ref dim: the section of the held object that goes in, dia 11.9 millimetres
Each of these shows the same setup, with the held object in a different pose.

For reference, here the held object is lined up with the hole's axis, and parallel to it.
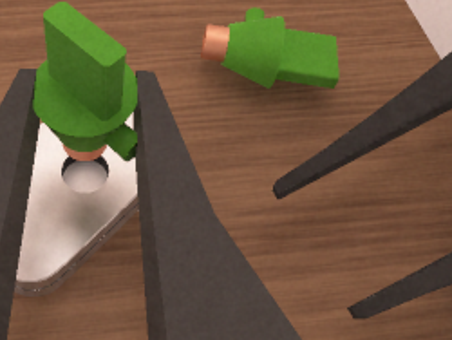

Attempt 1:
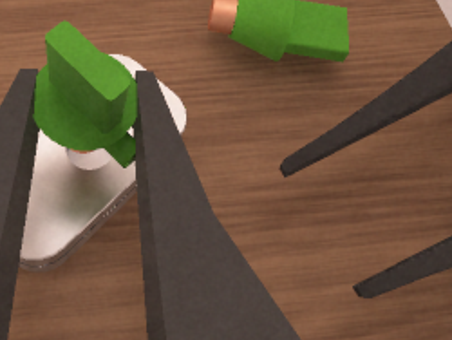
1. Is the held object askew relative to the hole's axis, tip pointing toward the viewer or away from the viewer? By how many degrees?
away, 7 degrees
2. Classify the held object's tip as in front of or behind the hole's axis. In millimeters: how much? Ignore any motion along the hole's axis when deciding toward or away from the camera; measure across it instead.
in front, 0.4 mm

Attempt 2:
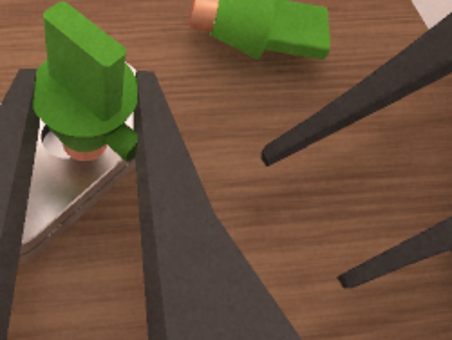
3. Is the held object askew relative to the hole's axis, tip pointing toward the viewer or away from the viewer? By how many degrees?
0 degrees
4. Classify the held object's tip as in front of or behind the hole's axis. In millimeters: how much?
in front, 4.2 mm

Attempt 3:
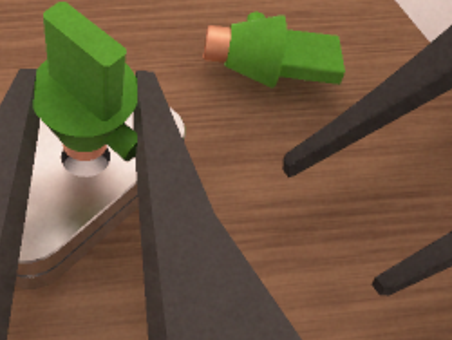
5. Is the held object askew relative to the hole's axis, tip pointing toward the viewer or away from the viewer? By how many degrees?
away, 10 degrees
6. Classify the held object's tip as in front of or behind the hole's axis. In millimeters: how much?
in front, 1.5 mm

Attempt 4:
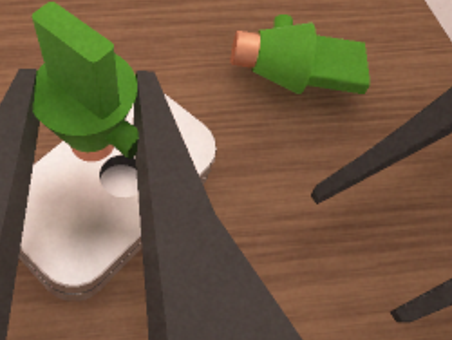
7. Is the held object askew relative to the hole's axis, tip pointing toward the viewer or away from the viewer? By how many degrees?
0 degrees
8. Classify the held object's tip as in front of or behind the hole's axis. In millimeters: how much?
in front, 0.6 mm

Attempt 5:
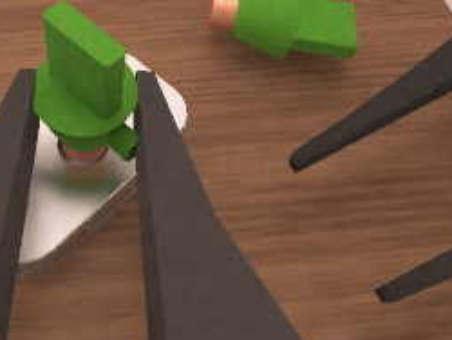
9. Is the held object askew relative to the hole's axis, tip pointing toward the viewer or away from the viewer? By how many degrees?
0 degrees
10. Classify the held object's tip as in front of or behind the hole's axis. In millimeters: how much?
behind, 0.4 mm

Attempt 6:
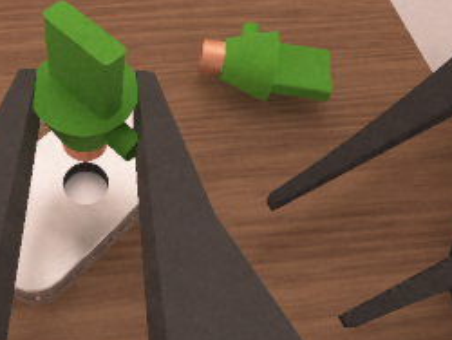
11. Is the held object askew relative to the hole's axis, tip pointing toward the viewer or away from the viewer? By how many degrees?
0 degrees
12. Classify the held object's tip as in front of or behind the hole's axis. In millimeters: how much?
behind, 0.1 mm

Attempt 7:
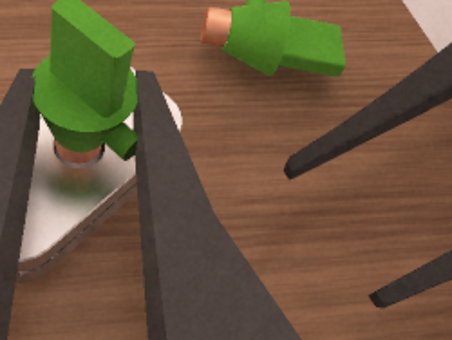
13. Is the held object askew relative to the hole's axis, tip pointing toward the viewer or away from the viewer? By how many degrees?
0 degrees
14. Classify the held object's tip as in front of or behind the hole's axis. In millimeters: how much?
behind, 0.3 mm
